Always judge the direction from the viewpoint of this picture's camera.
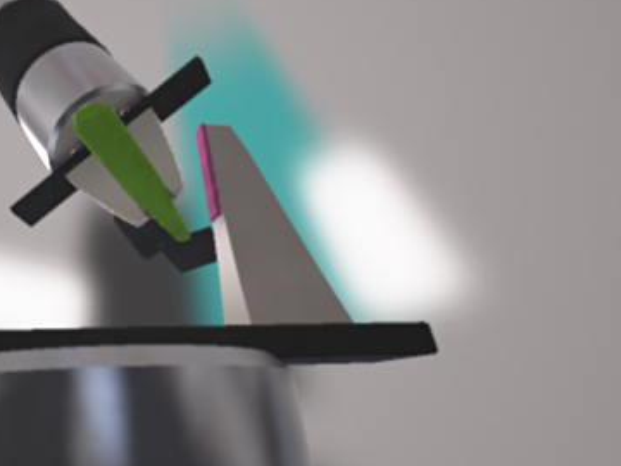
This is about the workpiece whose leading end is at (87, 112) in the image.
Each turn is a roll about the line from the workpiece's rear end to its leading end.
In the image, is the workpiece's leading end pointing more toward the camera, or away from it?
Toward
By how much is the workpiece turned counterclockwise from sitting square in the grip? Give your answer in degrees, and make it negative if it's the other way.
-20
